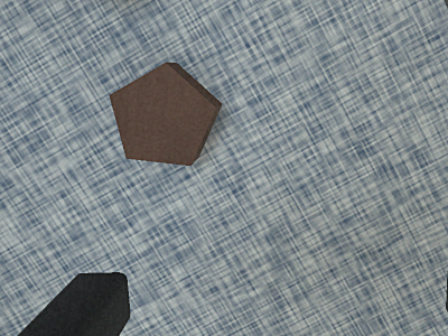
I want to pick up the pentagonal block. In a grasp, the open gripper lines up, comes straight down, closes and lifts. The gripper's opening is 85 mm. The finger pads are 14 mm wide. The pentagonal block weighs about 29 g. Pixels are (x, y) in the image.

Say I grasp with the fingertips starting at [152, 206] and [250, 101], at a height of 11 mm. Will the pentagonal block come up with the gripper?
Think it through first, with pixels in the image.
Way in: clear.
The fingers overlap it by 11 mm from their tips.
They only catch its edge, so the first finger pushes it aside.
Answer: No
